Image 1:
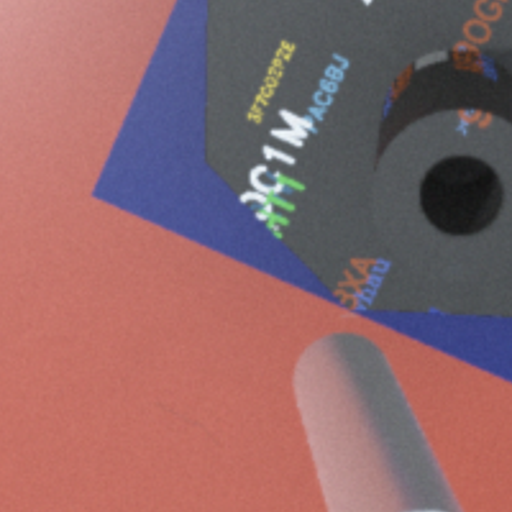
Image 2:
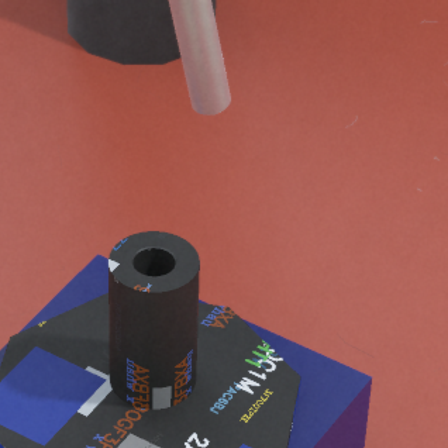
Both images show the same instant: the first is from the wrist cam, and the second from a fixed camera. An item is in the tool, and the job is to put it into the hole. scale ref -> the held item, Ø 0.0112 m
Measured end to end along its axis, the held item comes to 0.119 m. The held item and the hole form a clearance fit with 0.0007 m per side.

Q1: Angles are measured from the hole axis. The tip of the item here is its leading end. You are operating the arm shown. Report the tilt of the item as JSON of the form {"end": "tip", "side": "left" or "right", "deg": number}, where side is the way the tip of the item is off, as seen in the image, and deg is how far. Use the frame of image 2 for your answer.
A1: {"end": "tip", "side": "right", "deg": 10.7}

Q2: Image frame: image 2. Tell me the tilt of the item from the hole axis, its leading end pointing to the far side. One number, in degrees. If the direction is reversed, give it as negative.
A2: 3.5

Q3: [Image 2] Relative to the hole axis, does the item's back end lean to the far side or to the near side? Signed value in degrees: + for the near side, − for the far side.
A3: 3.5

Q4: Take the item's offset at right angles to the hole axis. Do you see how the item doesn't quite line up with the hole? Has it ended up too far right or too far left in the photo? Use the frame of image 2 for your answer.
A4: It's ended up too far right.

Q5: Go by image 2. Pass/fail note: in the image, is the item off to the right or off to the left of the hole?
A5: Off to the right

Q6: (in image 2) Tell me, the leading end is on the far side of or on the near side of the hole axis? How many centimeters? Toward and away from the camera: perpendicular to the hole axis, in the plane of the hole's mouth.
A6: far side, 0.37 cm
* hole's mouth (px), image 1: (461, 197)
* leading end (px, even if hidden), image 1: (340, 375)
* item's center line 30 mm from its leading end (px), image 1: (378, 473)
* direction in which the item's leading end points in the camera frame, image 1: [-0.20, -0.19, 0.96]
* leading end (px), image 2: (211, 104)
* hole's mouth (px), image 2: (154, 261)
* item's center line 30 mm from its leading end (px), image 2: (194, 20)
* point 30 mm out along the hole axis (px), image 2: (155, 183)
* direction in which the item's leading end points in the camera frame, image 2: [0.16, 0.61, 0.78]
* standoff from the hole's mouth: 5.58 cm
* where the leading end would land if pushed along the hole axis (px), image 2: (206, 254)
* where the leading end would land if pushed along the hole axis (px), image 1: (361, 231)

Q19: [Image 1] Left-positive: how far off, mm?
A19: 14.9 mm

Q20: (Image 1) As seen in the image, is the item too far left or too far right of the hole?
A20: Too far left
